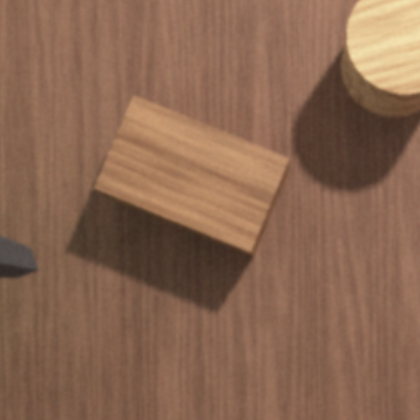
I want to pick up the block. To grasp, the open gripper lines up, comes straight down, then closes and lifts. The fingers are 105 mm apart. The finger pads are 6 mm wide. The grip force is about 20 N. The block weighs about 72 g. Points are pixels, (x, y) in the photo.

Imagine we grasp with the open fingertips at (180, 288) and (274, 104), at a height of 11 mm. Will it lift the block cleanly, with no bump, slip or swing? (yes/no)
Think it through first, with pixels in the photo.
Way in: clear.
The fingers overlap it by 18 mm from their tips.
Width at the pads: 49 mm
Once gripped, the pads press on it head-on.
Weight: about 72 g
Center of mass: (195, 178), 18 mm horizontally from the middle of where it's gripped
The pads can hold that.
Answer: yes
